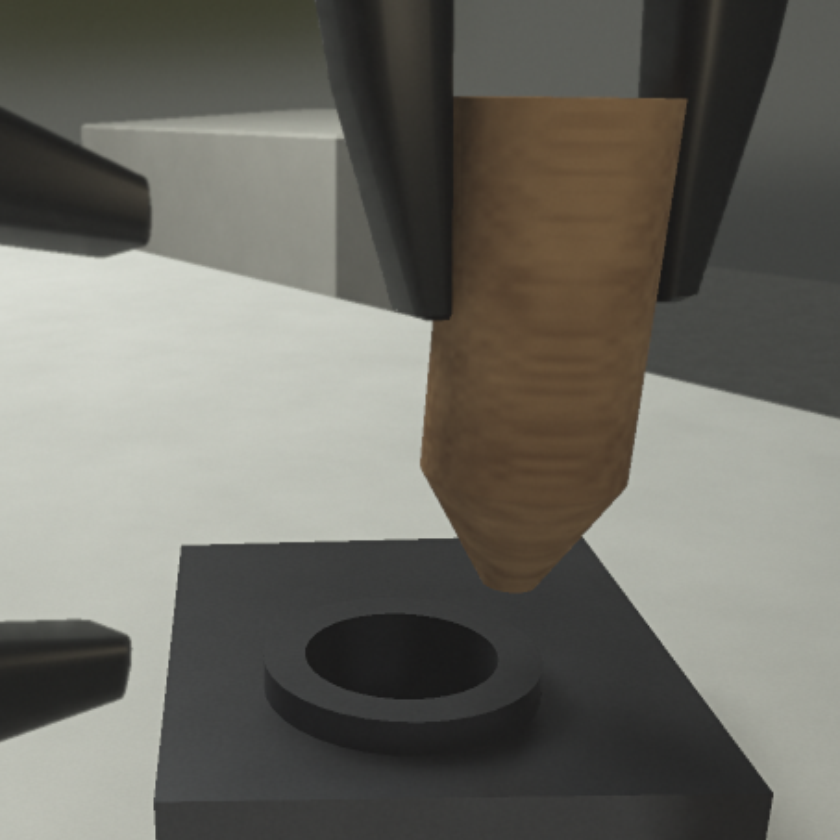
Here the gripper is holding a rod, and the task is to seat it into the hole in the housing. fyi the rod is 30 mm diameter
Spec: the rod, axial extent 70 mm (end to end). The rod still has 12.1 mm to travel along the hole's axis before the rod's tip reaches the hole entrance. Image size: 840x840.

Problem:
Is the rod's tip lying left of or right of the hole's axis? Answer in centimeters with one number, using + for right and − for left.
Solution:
+1.6
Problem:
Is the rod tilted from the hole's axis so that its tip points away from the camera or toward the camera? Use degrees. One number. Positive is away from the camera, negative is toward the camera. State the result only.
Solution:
-1
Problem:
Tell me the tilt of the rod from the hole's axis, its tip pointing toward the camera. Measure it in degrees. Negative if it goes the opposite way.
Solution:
+1
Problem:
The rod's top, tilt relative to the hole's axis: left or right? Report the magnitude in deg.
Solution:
Right, 3 degrees
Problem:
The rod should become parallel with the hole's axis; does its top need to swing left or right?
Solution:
Left
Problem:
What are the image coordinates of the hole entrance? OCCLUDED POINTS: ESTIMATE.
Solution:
(400, 653)
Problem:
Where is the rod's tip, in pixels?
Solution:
(508, 582)
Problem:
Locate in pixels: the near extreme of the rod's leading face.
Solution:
(509, 592)
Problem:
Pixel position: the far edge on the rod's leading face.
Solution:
(507, 573)
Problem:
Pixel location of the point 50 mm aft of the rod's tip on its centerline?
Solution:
(548, 252)
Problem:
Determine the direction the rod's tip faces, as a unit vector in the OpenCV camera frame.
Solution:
[-0.01, 0.93, 0.36]
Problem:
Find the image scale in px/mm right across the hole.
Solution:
6.4
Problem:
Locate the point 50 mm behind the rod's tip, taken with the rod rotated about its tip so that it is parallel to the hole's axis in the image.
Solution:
(529, 253)
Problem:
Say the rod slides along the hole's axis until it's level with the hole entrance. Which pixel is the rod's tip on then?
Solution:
(504, 652)
